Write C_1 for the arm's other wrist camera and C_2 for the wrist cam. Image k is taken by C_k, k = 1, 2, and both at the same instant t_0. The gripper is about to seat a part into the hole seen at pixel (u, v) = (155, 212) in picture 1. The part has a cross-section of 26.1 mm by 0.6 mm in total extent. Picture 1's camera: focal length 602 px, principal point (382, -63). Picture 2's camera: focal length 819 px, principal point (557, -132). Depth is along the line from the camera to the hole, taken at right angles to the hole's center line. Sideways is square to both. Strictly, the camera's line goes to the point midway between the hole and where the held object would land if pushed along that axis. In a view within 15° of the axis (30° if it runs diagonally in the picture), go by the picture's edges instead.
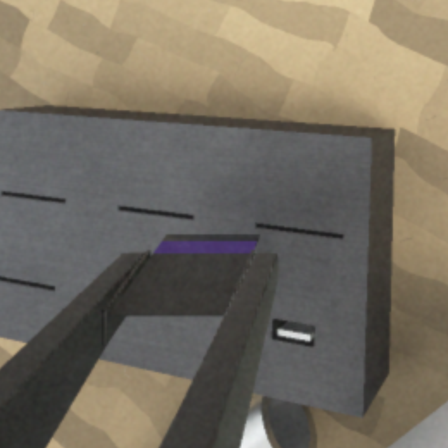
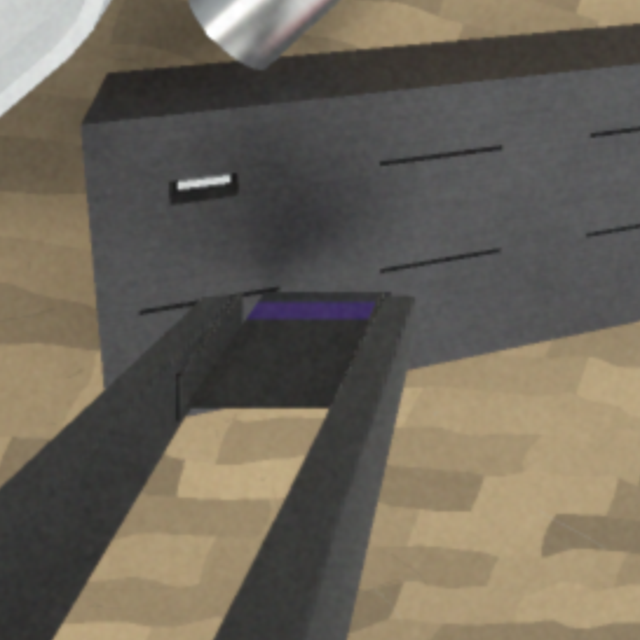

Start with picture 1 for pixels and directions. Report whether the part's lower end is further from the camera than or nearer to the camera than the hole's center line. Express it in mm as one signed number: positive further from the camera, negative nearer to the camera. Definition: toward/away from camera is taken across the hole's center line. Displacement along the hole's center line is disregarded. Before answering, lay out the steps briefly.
Picture 1: leading end at (213, 235), hole at (155, 212)
Picture 2: leading end at (327, 293), hole at (441, 261)
Let g be the gap along the axis, d the offset away from picture 1's camera, and s the offset downward in picture 1
s ≈ 12.0 mm
In picture 1 it looks -13.3 mm out along the axis: 0.62 g + 0.78 d - 0.04 s = -13.3
In picture 2 it looks -23.6 mm across the axis (right is positive): 0.98 d - 0.2 s = -23.6
Solving: g = 6.5 mm, d = -21.6 mm
=> -21.6

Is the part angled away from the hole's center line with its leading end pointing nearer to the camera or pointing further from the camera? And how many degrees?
12° further

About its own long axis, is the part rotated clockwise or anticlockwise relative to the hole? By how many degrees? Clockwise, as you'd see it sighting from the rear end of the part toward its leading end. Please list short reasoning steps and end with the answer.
Across its leading end, its midline runs from (168, 235) to (258, 235)
Matched to the hole, that would run from (168, 235) to (258, 235)
So it's rolled about 0°
=> 0°

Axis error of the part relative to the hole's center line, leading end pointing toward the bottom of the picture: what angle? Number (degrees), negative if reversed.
-17

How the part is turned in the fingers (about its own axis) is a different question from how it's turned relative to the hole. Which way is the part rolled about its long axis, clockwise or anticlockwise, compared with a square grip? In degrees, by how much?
0°

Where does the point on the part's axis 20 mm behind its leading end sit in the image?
(190, 275)

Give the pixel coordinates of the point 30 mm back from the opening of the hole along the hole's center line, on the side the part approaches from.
(78, 240)

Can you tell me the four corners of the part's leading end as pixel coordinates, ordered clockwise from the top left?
(168, 234), (258, 234), (258, 236), (168, 236)

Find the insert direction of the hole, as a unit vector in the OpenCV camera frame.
[0.30, 0.19, 0.93]

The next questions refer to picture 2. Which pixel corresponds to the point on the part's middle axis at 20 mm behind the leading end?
(296, 350)

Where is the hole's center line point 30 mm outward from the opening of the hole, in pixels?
(468, 363)

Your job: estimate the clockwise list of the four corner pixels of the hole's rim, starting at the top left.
(381, 269), (499, 249), (499, 253), (381, 274)

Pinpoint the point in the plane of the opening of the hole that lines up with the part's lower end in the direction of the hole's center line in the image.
(326, 273)

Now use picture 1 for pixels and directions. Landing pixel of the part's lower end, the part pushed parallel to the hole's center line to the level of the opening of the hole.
(225, 229)

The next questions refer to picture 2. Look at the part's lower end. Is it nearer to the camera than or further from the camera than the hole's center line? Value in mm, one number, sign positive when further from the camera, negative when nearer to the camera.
-5.0

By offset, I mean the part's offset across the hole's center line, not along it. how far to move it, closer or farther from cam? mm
farther, 5.0 mm
